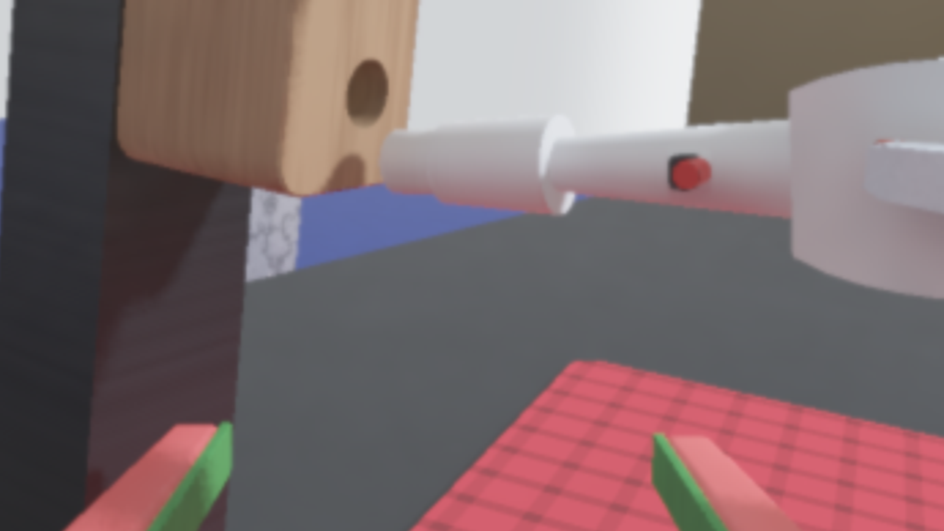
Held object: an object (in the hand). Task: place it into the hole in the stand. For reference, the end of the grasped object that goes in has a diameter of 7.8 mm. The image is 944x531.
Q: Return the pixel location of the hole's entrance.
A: x=367, y=93

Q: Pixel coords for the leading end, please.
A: x=395, y=161

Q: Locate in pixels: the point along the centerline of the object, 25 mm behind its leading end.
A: x=586, y=164

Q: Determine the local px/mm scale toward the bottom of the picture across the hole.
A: 8.0

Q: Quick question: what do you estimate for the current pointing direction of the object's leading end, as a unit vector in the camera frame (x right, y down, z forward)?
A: [-0.87, 0.02, 0.50]

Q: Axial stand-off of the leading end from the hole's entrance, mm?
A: 5.1 mm

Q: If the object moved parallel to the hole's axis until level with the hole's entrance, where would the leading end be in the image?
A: x=362, y=154

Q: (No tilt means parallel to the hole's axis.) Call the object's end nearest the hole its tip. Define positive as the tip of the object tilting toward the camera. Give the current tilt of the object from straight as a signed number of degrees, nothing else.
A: 2

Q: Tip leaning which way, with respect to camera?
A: Toward the camera.

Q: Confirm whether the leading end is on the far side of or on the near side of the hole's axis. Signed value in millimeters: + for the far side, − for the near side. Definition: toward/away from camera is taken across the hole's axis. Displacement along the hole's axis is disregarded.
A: 1.3

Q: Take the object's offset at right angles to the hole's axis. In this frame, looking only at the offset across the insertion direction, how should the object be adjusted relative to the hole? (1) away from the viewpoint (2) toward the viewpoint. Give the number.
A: 2

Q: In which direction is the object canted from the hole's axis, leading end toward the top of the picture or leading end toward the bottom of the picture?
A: down

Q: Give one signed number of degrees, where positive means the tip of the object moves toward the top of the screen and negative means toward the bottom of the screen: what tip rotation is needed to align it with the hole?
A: 9

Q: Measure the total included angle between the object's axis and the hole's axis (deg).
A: 9
